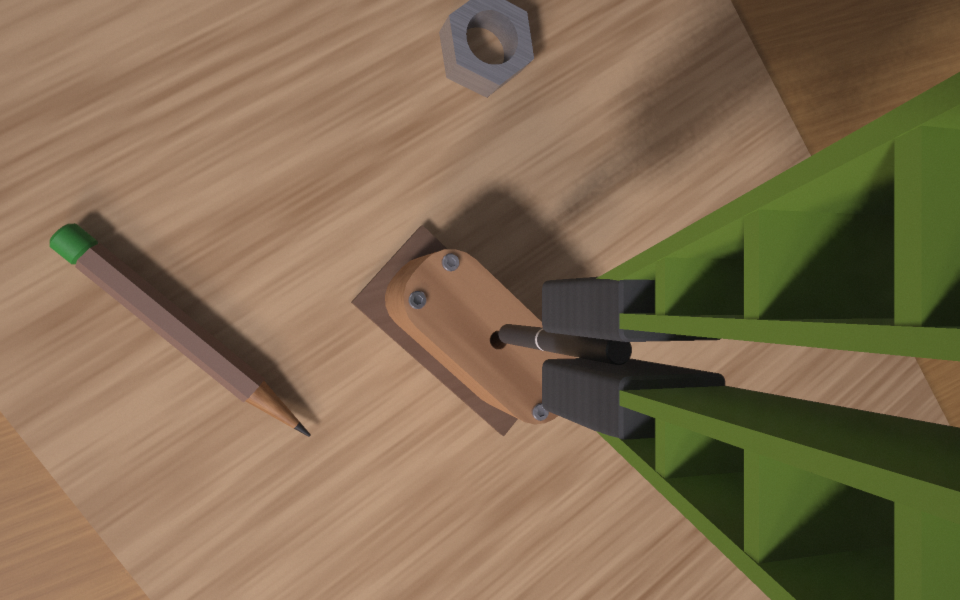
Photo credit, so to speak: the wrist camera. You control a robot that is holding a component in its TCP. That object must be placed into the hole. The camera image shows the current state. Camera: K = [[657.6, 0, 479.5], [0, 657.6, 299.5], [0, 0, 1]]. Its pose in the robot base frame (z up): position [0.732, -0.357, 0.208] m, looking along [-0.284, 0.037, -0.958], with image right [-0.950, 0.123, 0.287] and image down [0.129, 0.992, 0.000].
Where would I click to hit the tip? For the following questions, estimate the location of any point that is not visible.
(507, 333)
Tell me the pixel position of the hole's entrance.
(499, 339)
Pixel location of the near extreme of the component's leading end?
(498, 332)
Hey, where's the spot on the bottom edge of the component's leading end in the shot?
(506, 343)
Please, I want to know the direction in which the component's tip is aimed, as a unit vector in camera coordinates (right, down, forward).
[-0.29, 0.00, 0.96]
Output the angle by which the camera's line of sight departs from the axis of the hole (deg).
19
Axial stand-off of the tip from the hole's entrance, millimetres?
16 mm
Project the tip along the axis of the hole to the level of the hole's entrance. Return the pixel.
(488, 330)
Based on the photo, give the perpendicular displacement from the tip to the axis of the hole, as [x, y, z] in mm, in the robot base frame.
[-2.8, 2.9, 0.0]
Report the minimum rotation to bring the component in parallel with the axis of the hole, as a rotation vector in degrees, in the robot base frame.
[0, 0, 0]
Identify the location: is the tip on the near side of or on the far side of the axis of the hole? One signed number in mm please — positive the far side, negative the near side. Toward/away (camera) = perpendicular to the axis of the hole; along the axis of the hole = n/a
-4
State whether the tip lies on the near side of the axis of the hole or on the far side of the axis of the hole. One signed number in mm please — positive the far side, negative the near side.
-4
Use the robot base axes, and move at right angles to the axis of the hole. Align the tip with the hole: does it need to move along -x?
Yes
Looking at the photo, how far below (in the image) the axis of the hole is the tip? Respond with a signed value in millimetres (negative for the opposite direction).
-2
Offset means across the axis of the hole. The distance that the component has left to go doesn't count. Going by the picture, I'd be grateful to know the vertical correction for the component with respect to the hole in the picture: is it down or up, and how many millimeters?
Down, 2 mm
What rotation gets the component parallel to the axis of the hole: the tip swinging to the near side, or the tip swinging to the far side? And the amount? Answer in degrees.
0°
